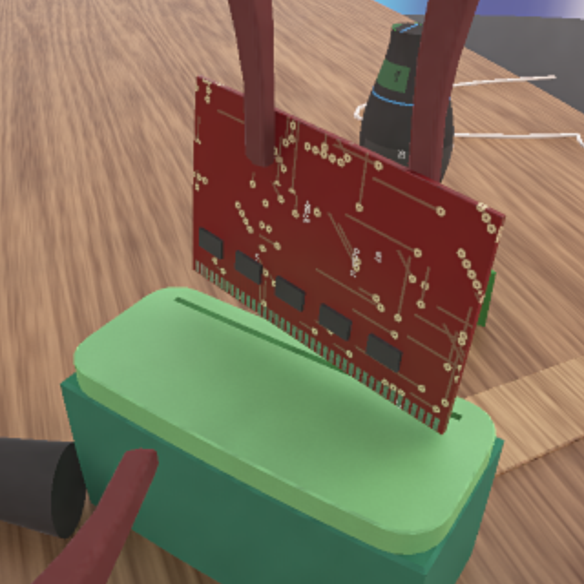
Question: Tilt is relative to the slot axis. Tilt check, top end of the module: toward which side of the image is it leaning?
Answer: Right
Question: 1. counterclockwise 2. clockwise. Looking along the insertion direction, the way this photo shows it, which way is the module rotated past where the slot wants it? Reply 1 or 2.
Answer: 2
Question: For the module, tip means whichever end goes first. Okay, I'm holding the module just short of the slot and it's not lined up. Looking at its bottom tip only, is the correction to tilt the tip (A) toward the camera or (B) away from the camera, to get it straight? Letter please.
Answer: A
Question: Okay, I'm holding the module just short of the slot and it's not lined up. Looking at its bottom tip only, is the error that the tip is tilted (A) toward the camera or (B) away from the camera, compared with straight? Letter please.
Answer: B
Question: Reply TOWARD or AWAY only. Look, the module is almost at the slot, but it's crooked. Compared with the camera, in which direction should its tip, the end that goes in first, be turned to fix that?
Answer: TOWARD
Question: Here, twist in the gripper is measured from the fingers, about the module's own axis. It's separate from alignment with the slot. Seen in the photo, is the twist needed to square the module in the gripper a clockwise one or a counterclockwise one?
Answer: It's a counterclockwise twist.
